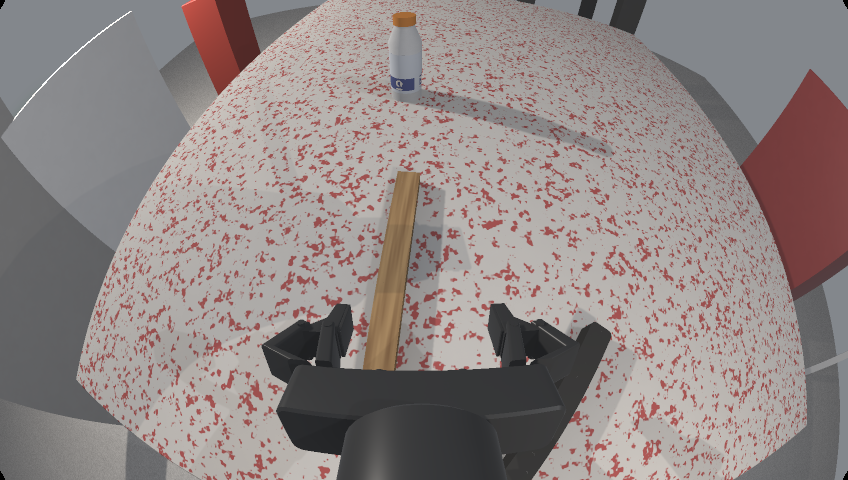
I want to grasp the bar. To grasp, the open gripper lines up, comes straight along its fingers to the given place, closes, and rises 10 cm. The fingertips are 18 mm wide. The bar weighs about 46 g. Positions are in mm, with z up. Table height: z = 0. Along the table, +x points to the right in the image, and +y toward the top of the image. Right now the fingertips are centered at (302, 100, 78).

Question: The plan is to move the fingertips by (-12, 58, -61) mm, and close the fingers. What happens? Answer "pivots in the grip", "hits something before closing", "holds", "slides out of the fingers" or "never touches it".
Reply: holds
